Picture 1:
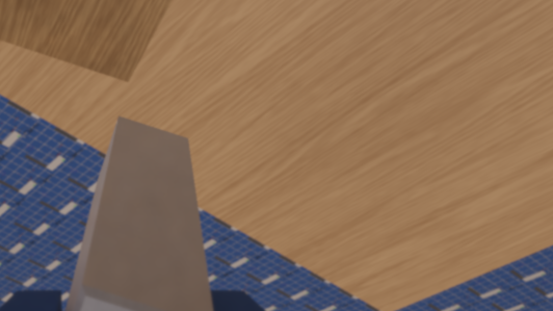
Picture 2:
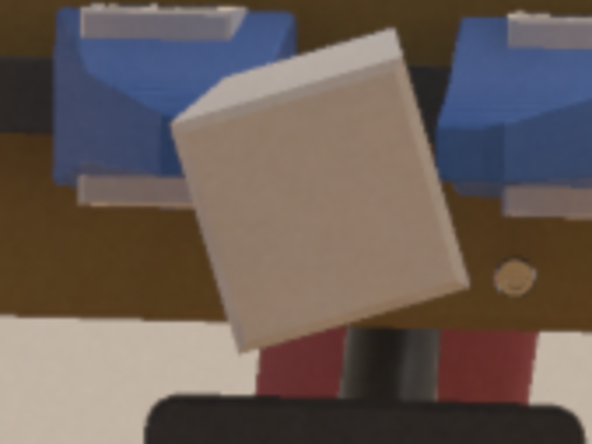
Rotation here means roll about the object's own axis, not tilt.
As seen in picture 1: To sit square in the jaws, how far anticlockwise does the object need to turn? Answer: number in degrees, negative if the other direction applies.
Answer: 18

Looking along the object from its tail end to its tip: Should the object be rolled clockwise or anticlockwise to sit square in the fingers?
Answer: anticlockwise
